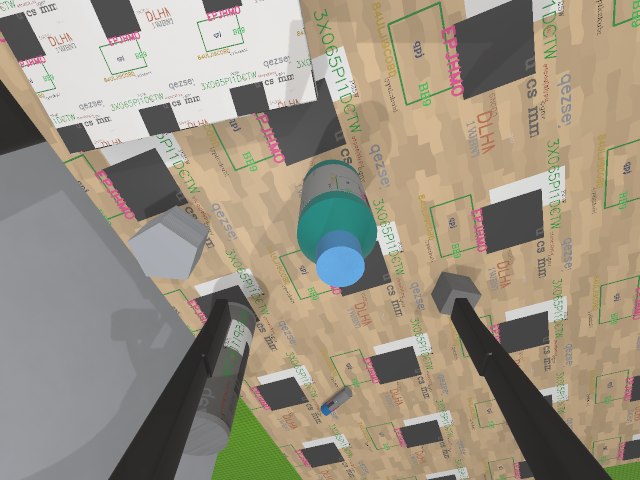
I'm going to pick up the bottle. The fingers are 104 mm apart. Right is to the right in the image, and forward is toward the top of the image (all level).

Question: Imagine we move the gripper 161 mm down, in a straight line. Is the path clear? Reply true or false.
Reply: false

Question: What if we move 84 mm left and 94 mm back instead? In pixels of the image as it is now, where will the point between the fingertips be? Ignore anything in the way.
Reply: [197, 430]

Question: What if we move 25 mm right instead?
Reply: [395, 308]

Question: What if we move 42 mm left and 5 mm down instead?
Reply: [253, 301]

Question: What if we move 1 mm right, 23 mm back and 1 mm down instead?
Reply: [340, 342]

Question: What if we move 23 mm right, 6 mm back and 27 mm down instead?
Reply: [380, 284]

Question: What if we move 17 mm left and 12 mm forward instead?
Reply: [304, 287]

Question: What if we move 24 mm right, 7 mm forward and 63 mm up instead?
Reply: [436, 433]

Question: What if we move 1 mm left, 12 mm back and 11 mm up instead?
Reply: [339, 344]
